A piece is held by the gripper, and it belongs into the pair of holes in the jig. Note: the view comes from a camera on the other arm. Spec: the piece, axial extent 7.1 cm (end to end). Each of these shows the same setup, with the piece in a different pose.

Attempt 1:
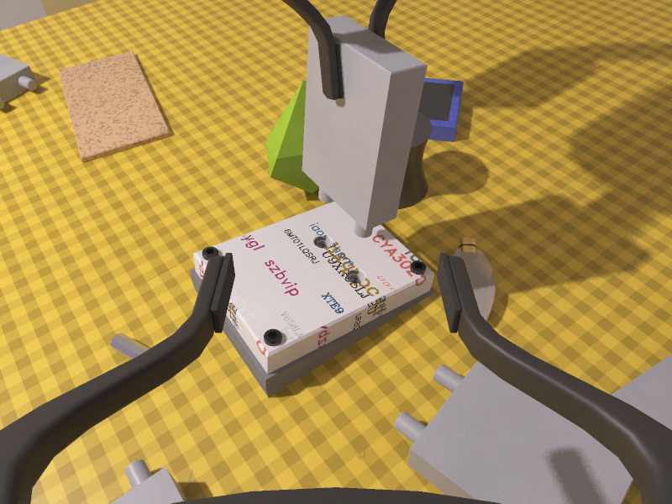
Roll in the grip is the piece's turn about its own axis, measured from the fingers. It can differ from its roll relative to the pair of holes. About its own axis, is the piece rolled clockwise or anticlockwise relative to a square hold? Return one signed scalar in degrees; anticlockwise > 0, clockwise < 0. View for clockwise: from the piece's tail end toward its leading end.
0.0
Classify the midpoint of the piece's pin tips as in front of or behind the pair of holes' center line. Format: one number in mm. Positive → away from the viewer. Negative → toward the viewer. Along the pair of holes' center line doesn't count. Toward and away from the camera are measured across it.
0.0
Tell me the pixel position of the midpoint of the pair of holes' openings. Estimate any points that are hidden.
(339, 258)
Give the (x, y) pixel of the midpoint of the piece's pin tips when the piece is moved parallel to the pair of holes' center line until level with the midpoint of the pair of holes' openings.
(339, 258)

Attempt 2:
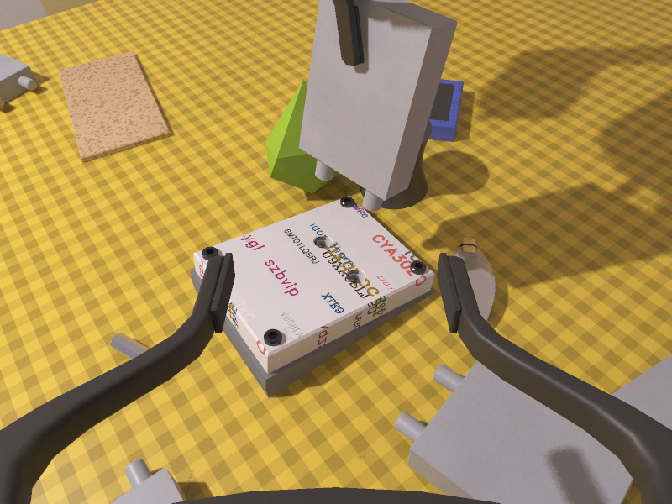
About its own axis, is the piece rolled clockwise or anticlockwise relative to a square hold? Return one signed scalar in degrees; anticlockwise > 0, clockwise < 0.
-0.1
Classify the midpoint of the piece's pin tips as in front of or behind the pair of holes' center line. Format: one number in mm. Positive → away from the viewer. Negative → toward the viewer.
0.4
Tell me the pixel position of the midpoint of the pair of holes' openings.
(339, 258)
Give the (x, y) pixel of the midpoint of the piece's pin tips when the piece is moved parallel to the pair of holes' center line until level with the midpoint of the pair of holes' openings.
(338, 257)

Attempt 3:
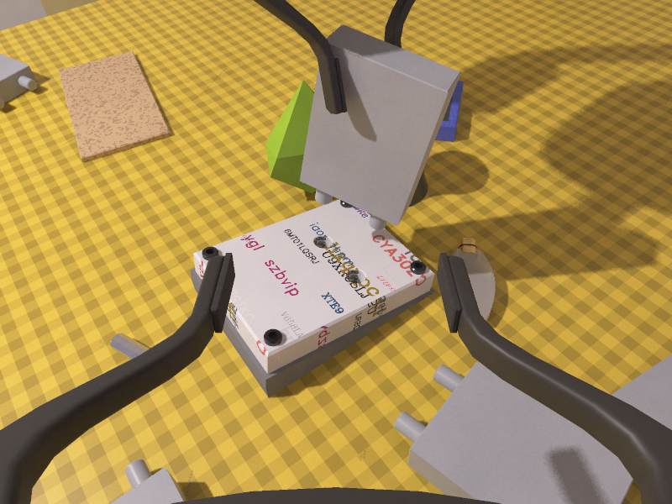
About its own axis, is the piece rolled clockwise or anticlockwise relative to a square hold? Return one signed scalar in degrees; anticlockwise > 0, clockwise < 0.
29.9
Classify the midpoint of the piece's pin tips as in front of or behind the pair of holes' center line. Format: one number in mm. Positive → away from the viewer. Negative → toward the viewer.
5.5
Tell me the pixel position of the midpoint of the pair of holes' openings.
(339, 258)
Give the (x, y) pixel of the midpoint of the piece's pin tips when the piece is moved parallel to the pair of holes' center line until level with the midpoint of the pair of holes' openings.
(344, 250)

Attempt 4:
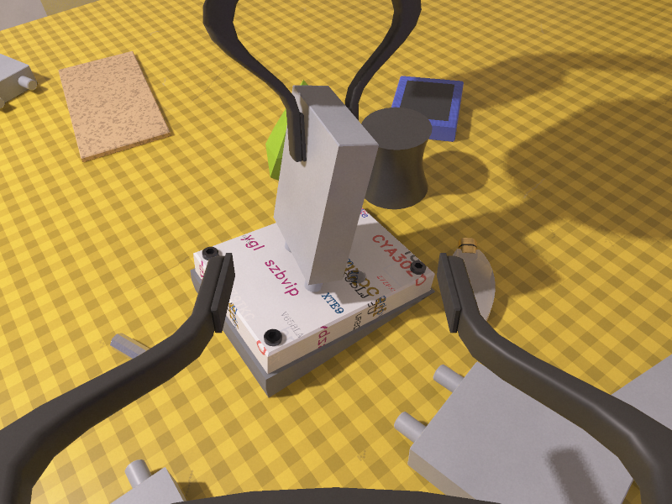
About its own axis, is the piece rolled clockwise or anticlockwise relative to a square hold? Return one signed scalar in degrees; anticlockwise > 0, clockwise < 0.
0.1
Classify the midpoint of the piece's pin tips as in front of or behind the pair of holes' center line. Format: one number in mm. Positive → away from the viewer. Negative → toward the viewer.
-8.0
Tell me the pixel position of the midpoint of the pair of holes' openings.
(339, 258)
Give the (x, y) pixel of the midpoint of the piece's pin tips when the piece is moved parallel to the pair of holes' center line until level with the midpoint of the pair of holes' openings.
(302, 268)

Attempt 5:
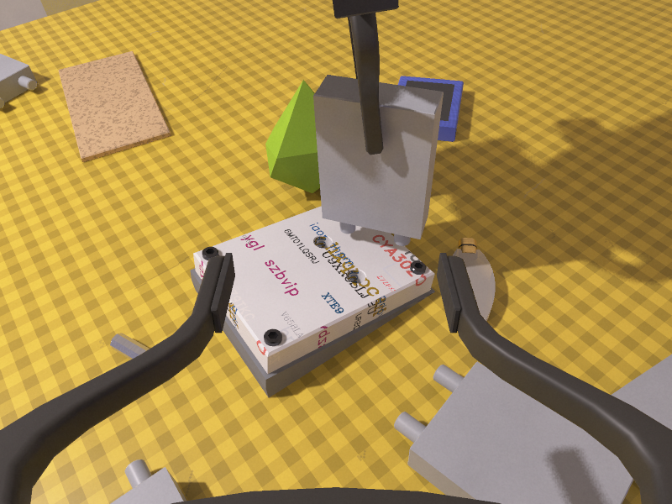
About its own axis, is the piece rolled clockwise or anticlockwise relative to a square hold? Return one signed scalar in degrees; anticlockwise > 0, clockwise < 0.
-21.4
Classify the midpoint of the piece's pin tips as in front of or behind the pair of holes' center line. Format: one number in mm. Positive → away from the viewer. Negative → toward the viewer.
12.3
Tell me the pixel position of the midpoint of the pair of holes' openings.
(339, 258)
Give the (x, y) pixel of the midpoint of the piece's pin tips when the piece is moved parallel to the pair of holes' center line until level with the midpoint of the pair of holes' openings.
(372, 244)

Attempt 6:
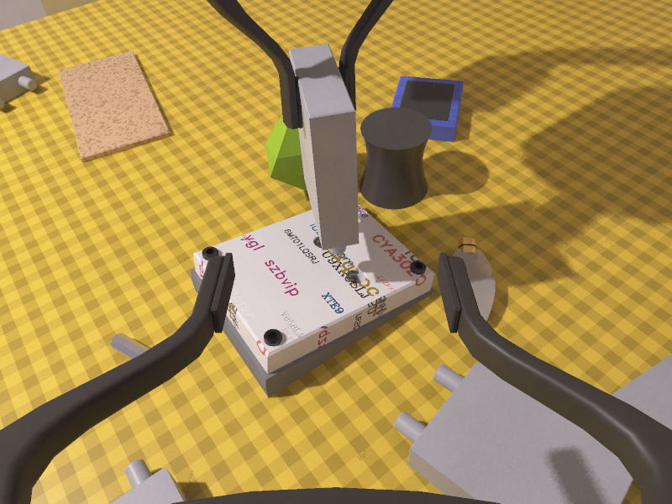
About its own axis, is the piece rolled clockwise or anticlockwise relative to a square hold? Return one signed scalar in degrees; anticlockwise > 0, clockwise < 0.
-23.6
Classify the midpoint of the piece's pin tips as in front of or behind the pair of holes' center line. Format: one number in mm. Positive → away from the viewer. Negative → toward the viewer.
4.7
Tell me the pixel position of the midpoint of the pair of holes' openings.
(339, 258)
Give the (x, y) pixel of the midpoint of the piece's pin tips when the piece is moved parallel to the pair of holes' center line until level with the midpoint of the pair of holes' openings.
(329, 249)

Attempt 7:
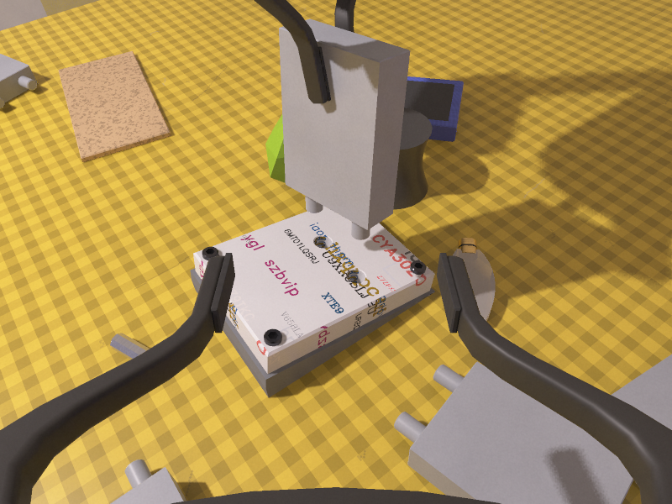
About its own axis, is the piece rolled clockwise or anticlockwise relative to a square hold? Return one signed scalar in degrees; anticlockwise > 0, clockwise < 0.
-11.8
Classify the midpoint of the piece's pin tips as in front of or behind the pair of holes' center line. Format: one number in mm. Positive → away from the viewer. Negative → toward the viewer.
-6.0
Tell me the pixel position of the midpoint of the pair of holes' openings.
(339, 258)
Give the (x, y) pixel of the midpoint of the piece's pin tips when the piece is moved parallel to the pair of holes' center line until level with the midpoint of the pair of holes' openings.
(331, 267)

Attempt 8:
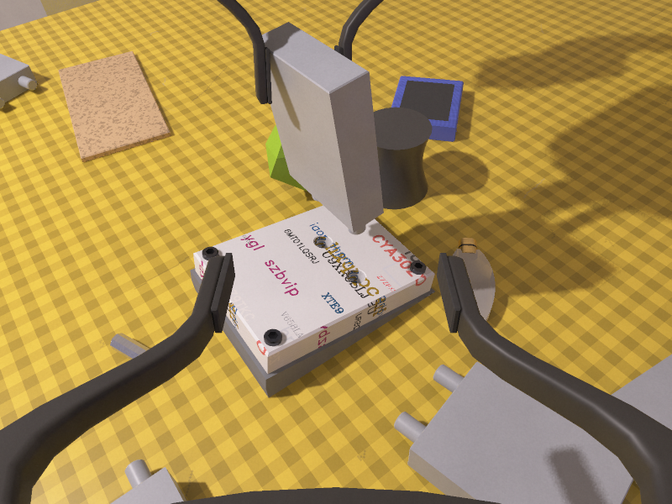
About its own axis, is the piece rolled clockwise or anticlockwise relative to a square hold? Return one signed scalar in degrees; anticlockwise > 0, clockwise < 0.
23.4
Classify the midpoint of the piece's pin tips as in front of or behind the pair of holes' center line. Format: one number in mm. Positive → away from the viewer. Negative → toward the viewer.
1.2
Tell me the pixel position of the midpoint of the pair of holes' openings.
(339, 258)
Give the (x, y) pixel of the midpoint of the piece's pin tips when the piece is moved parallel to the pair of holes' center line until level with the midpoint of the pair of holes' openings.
(333, 255)
